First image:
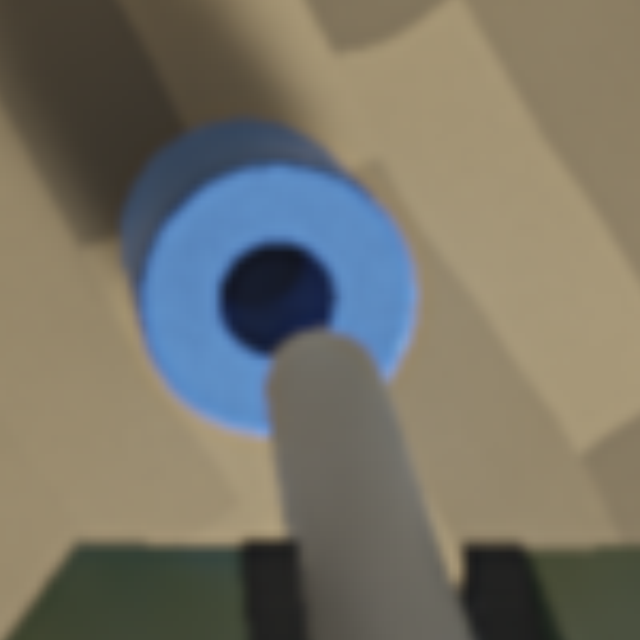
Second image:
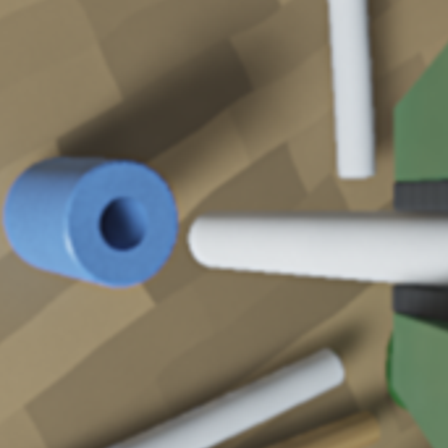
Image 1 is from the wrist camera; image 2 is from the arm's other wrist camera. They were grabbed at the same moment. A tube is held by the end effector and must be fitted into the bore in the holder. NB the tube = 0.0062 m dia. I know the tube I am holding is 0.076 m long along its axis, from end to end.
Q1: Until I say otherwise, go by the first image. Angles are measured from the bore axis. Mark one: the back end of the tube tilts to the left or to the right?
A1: left

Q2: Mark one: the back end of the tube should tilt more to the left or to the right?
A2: right

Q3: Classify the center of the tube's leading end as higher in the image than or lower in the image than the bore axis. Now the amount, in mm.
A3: Lower, 0.5 mm

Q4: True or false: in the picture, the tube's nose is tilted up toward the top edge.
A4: True
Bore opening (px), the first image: [277, 299]
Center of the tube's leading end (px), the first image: [323, 389]
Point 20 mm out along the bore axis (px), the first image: [315, 365]
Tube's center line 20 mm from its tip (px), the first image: [349, 497]
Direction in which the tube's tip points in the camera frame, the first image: [-0.01, -0.13, 0.99]
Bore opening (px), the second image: [123, 223]
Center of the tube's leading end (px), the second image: [214, 238]
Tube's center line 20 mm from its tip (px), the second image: [314, 242]
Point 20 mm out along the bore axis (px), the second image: [200, 235]
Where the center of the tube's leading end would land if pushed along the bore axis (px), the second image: [120, 224]
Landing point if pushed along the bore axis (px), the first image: [277, 307]
